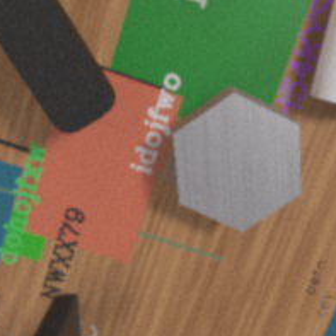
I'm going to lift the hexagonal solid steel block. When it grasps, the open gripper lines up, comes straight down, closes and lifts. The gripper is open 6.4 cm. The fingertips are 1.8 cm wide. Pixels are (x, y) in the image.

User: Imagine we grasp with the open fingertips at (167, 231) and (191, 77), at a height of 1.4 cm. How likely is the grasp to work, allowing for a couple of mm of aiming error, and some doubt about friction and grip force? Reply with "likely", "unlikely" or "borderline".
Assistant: borderline
